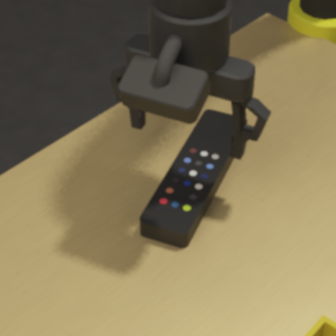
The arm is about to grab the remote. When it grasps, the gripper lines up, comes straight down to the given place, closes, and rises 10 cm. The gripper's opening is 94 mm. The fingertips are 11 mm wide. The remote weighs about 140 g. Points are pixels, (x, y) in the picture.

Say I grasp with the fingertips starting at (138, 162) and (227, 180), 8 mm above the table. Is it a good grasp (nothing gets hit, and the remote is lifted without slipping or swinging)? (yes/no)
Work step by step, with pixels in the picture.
Way in: clear.
The fingers overlap it by 12 mm from their tips.
Width at the pads: 49 mm
Once gripped, the pads press on it head-on.
Weight: about 140 g
Center of mass: (196, 173), 1 mm horizontally from the middle of where it's gripped
The pads can hold that.
Answer: yes
